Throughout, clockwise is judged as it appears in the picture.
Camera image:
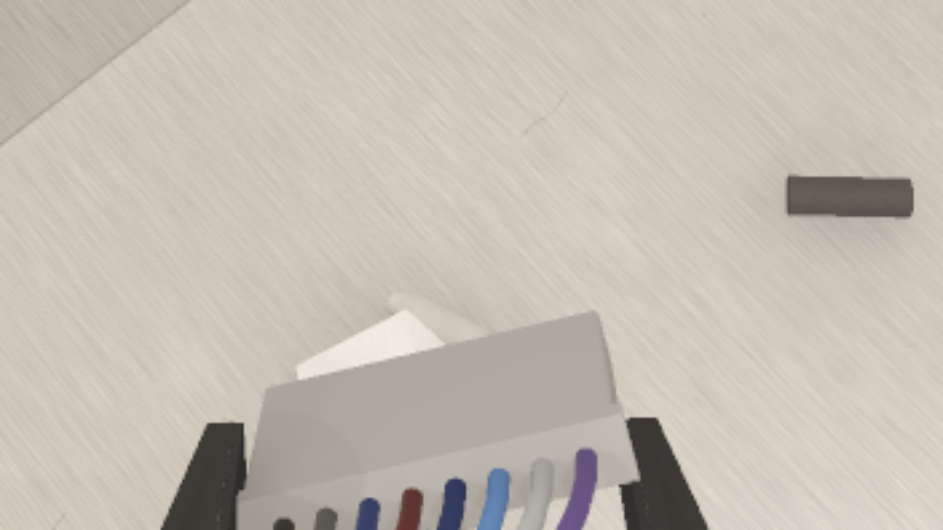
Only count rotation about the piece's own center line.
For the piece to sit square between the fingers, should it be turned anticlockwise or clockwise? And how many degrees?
Clockwise, 14 degrees
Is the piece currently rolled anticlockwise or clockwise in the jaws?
Anticlockwise
